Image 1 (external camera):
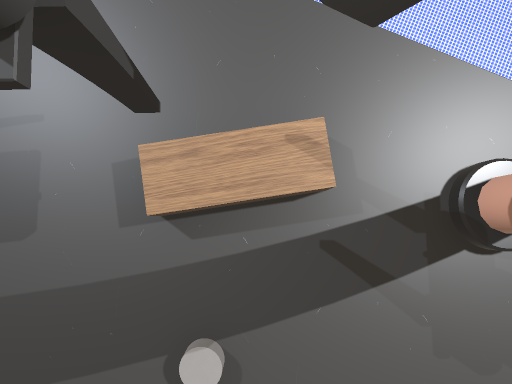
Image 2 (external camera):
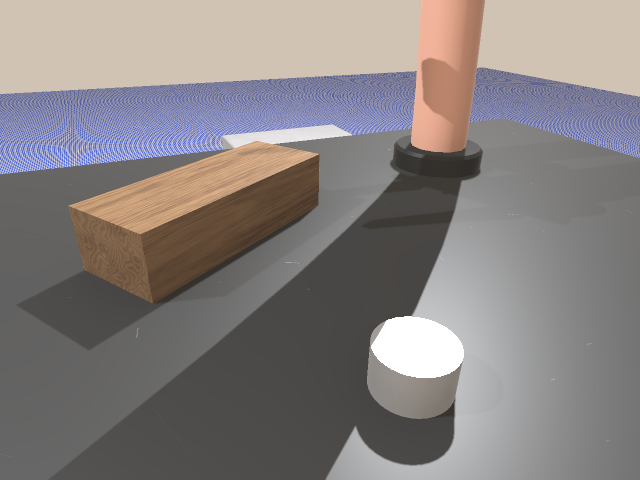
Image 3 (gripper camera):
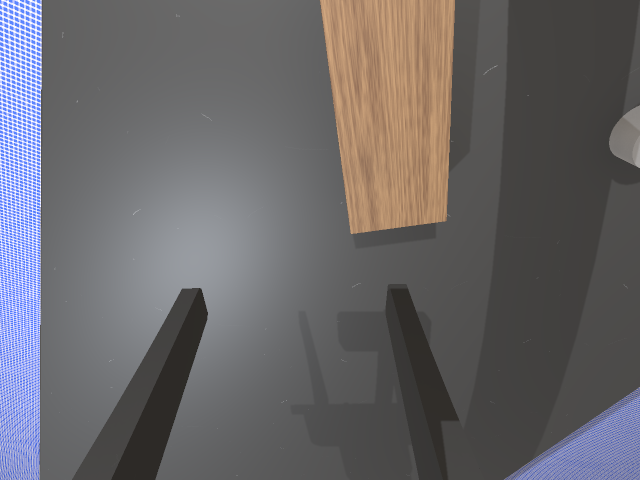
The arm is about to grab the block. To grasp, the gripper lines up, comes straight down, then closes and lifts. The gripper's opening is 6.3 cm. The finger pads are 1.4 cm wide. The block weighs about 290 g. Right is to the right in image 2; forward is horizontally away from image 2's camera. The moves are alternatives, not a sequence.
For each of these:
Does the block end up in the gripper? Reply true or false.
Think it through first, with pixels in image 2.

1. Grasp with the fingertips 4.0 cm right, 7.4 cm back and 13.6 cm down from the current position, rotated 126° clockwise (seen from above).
Open fingertips: [83, 262] and [201, 250]
Their height above the table: 2.2 cm
Way in: clear.
The fingers overlap it by 2.2 cm from their tips.
They meet a corner or a slope.
That's too steep for friction to hold.
Answer: false

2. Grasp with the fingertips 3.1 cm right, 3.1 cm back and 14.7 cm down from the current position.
Open fingertips: [131, 225] and [184, 255]
Their height above the table: 1.1 cm
Way in: a finger hits the block at [190, 205].
Answer: false
